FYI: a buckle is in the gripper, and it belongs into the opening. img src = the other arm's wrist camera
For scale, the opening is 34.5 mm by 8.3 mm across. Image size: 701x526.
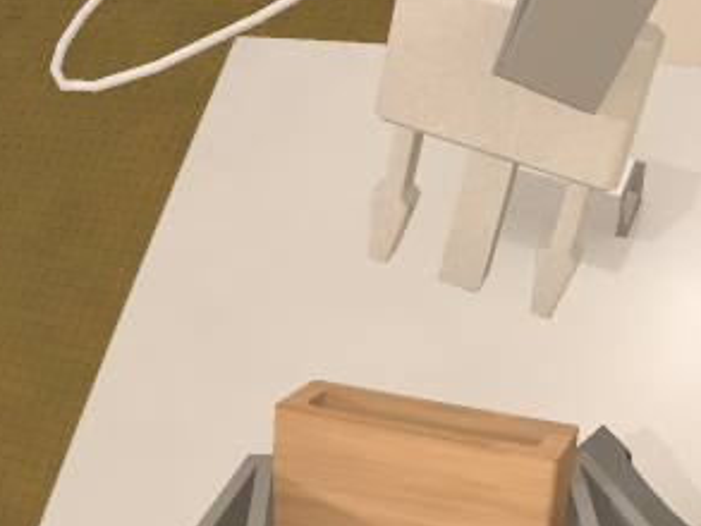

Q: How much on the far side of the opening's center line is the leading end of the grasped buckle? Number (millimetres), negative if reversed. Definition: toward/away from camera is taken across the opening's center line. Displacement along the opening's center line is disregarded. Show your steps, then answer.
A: Leading end at x=463, y=277, opening at x=427, y=417
Gap along the axis ≈ 16.2 mm
Pushed straight in, it lands at x=454, y=377
Its miss has a component of 41.8 px away from the camera
Scale that way ≈ 2.08 px/mm
Offset = 41.8 / 2.08 = 20.1 mm
Answer: 20.1

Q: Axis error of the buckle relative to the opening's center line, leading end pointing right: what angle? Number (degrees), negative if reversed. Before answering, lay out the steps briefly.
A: Leading end at x=463, y=277
30 mm back along its center line: x=508, y=106
If it were straight, that would be at x=478, y=83
The difference has a component of 29.2 px right
At about 6.81 px/mm, that's 29.2 / 6.81 = 4.3 mm
Its tail end leans asin(4.3 / 30) = 8° that way, so its leading end points left
Answer: -8

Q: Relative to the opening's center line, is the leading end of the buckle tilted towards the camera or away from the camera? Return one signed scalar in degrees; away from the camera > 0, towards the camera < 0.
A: 21

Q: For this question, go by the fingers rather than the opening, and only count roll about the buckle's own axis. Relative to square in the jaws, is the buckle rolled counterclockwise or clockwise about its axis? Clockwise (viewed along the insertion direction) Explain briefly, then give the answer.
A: Across its leading end, its midline runs from x=374, y=247 to x=554, y=308
Square in the fingers, that would run from x=370, y=274 to x=551, y=280
So it's rolled about 30° clockwise
Answer: Clockwise

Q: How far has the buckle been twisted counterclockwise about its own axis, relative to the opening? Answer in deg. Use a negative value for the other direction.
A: 4
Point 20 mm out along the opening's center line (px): x=438, y=280
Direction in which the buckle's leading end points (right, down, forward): [-0.18, 0.85, 0.49]
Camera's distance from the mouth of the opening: 17.1 cm
